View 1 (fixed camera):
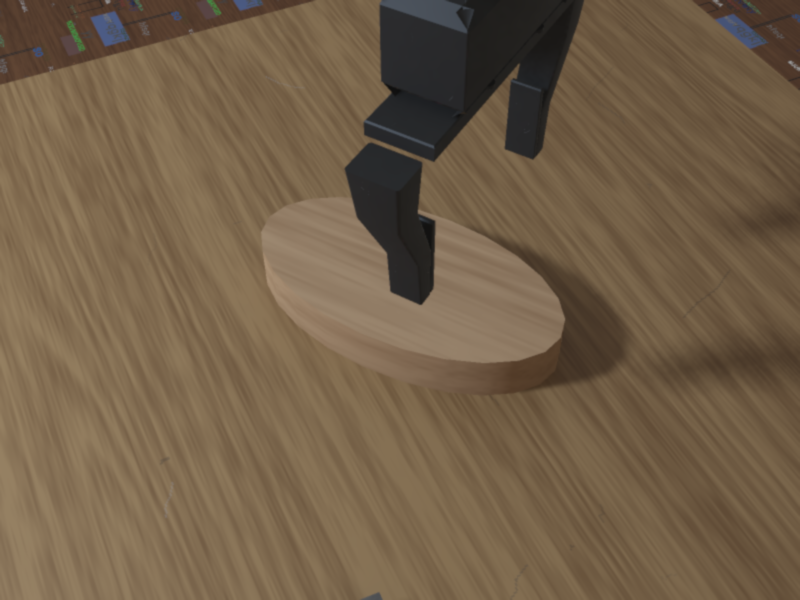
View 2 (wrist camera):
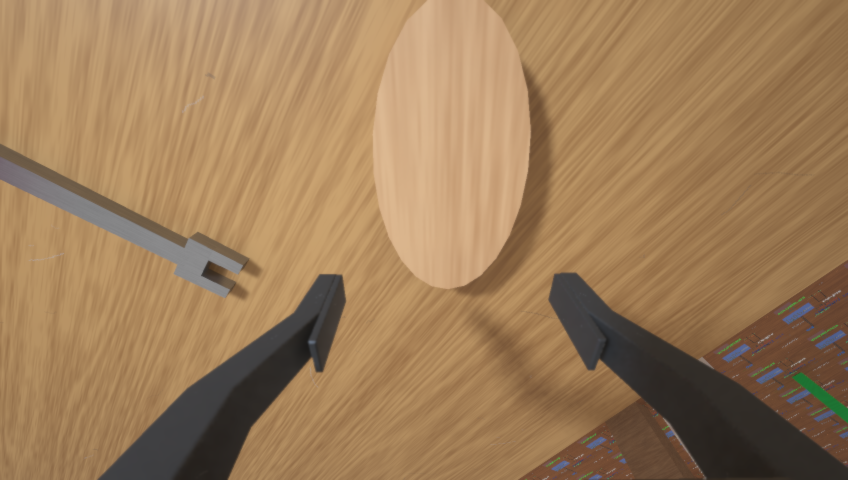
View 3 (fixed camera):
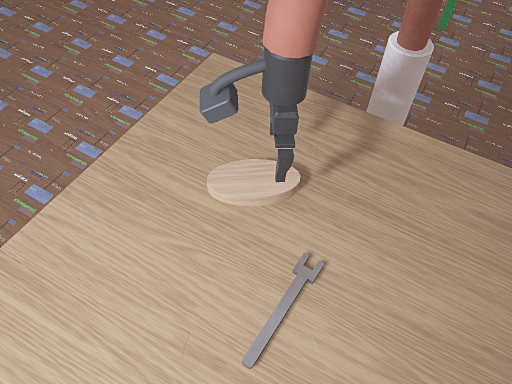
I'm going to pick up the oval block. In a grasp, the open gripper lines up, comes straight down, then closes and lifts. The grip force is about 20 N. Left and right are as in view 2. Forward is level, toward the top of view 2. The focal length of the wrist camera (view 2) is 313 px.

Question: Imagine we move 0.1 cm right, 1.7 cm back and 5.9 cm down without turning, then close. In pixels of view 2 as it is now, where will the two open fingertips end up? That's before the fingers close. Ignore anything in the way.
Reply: (372, 249) and (508, 249)

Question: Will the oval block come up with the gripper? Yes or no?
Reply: Yes

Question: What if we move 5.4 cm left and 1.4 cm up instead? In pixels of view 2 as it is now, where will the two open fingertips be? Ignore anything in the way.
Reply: (177, 312) and (408, 311)

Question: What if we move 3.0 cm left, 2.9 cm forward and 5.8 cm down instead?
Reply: (301, 170) and (458, 170)

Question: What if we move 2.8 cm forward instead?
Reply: (334, 219) and (566, 218)

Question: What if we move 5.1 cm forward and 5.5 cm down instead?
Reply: (357, 125) and (527, 125)

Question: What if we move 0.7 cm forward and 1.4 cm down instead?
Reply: (350, 253) and (541, 252)

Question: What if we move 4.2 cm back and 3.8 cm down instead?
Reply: (368, 308) and (510, 307)

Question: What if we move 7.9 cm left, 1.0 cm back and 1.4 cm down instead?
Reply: (169, 287) and (351, 286)
